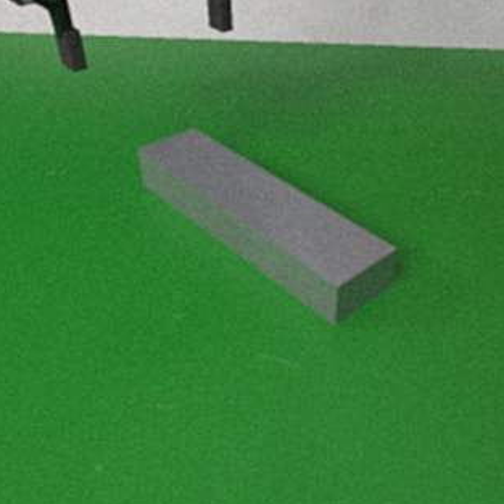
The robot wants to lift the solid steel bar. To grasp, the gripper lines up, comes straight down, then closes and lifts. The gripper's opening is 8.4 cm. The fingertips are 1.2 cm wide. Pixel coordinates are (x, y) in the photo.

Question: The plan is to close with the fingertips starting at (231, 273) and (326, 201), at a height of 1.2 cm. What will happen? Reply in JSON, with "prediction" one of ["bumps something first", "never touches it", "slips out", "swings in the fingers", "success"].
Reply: {"prediction": "swings in the fingers"}
